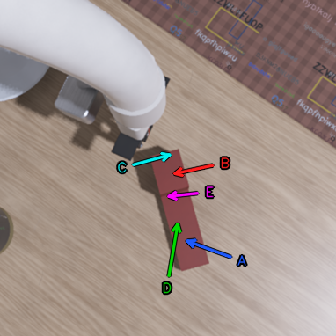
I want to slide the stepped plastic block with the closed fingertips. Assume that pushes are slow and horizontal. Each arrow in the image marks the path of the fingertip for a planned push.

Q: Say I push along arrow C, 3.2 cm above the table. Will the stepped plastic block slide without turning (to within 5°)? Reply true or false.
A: false

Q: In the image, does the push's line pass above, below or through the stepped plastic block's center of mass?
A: Above it

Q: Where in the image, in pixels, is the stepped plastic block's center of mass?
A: (175, 196)

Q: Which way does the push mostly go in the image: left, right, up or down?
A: right

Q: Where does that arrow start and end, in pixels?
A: From (133, 164) to (169, 154)
